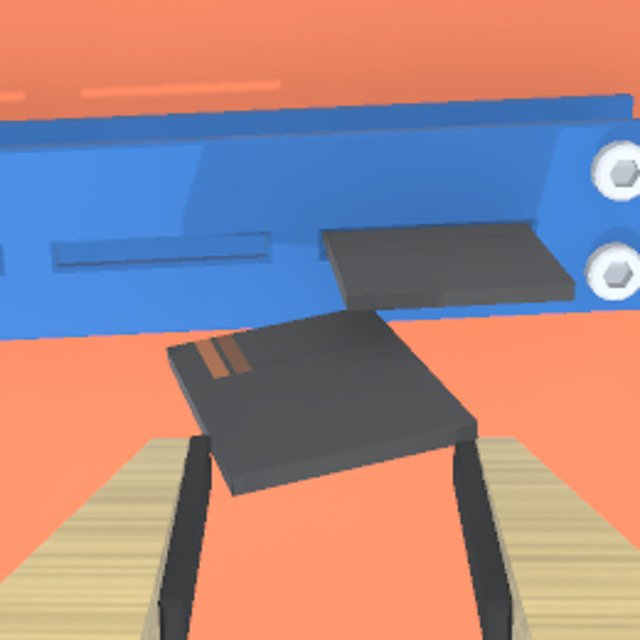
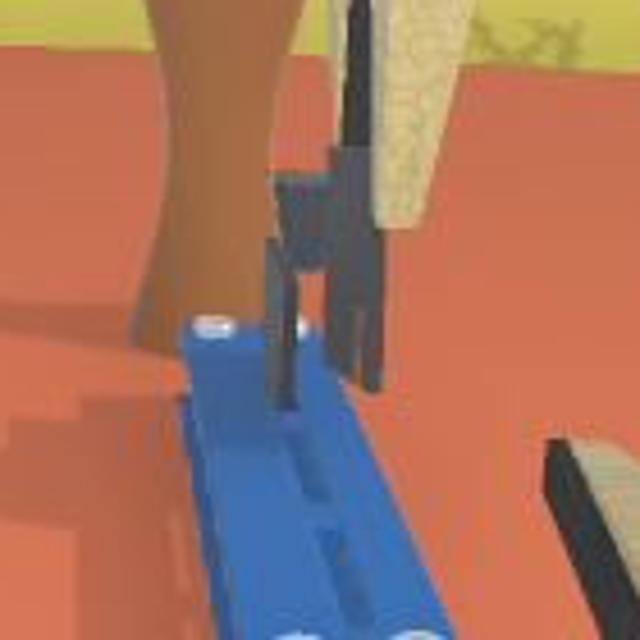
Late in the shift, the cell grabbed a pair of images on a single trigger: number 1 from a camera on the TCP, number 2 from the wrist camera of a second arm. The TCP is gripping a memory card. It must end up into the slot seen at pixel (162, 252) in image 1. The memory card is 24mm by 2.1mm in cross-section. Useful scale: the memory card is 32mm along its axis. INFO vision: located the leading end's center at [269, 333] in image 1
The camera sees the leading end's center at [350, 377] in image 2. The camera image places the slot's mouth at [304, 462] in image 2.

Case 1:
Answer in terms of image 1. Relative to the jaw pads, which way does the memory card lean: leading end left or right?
left

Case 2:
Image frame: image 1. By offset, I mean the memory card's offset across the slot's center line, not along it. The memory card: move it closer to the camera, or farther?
Closer

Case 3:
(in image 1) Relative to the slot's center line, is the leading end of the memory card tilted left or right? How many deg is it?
11° left

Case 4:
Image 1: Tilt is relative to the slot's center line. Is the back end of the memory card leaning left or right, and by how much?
Right, 11°

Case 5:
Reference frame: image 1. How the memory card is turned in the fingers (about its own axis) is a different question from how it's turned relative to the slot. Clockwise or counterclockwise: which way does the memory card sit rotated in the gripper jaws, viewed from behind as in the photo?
Counterclockwise

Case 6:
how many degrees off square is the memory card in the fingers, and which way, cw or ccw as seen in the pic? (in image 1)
5° ccw

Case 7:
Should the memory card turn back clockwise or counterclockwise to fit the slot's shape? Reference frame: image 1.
clockwise

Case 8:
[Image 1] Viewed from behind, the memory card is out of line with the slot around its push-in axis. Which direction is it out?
Counterclockwise
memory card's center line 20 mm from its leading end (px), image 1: [319, 405]
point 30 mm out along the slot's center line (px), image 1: [160, 352]
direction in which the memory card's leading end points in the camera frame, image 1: [-0.23, -0.33, 0.92]
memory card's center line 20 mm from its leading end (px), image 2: [354, 235]
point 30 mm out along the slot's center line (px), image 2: [316, 245]
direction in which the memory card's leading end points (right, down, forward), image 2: [-0.01, 0.99, 0.11]
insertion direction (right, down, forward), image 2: [-0.01, 0.96, 0.29]
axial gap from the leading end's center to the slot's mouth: 8 mm
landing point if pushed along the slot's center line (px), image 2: [346, 427]
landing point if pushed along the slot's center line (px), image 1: [265, 309]

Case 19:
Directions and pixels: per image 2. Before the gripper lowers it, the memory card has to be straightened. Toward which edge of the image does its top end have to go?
Right

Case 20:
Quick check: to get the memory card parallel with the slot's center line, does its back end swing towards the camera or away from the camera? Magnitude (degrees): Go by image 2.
10° towards
